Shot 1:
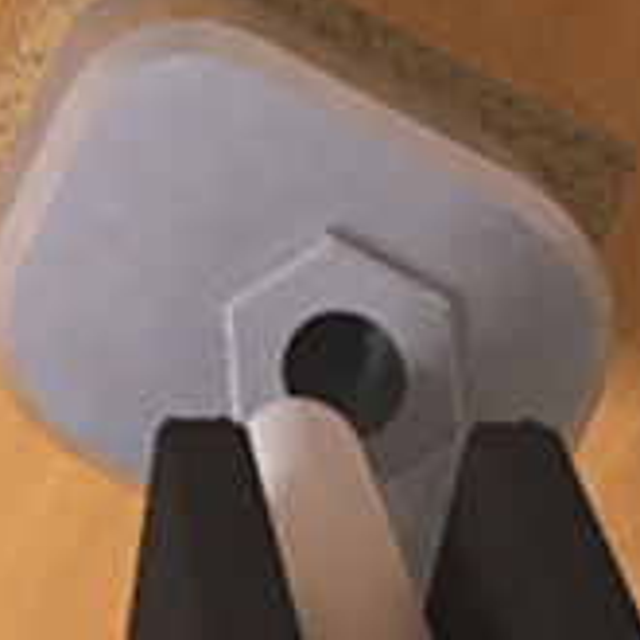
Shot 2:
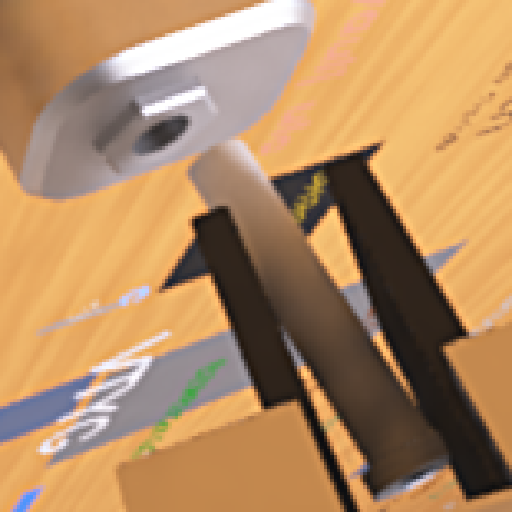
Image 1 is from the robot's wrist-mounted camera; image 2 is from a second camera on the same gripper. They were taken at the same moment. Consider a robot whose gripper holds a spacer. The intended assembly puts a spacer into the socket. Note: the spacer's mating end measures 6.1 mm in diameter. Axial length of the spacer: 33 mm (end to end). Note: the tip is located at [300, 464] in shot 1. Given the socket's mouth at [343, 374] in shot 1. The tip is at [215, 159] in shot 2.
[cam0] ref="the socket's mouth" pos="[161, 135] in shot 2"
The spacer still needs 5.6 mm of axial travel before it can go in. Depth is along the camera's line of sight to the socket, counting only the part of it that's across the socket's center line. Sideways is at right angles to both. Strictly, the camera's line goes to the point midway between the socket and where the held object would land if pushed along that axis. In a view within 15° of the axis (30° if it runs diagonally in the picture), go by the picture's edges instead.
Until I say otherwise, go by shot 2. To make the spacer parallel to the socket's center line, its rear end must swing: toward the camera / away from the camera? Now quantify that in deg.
away, 1 deg
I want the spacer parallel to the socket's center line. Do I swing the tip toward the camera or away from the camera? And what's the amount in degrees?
toward, 1 deg
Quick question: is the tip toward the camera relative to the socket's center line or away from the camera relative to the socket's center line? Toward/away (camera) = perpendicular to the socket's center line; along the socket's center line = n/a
toward
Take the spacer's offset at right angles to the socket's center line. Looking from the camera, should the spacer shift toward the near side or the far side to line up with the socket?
Far side
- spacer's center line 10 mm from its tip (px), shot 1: [336, 584]
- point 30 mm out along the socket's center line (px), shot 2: [332, 408]
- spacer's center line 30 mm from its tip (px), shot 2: [399, 446]
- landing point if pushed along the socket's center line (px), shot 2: [185, 112]
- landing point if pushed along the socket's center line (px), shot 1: [284, 411]
